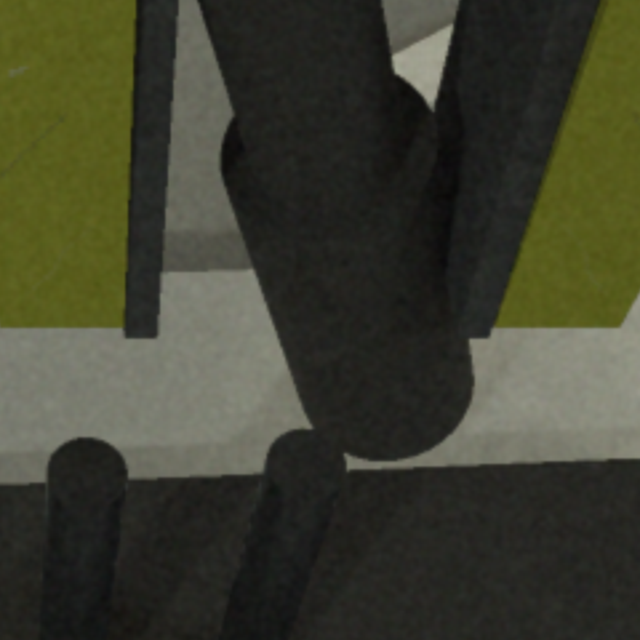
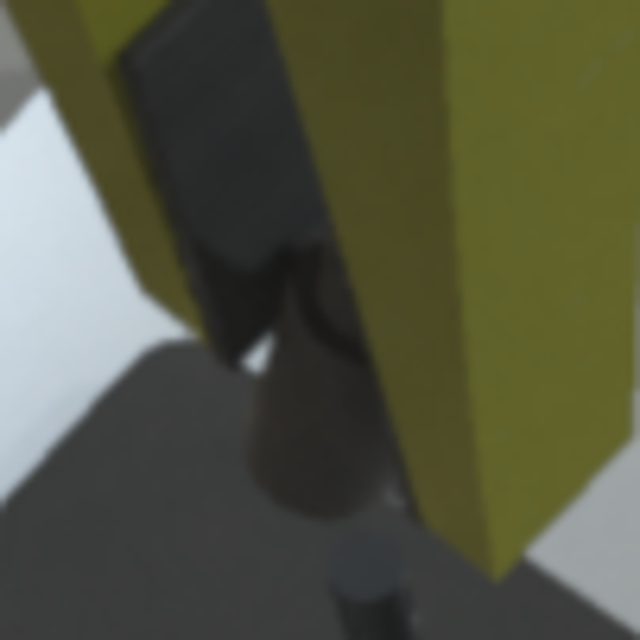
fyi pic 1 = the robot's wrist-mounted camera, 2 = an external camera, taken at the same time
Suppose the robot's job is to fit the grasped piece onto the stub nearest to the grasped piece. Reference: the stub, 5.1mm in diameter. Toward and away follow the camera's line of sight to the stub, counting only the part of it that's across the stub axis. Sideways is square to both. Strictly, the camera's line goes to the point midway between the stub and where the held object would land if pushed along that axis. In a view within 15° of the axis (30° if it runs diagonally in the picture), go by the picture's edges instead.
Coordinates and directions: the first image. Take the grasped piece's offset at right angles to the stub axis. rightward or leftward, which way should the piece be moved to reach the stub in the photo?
leftward

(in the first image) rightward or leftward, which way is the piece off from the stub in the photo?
rightward

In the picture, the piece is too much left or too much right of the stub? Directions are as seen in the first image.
Too much right

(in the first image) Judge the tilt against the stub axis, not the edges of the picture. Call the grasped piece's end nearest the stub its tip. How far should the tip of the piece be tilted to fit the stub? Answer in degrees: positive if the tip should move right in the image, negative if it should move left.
-15°

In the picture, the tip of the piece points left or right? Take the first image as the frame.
right

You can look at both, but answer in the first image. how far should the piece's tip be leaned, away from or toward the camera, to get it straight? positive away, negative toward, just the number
-10°
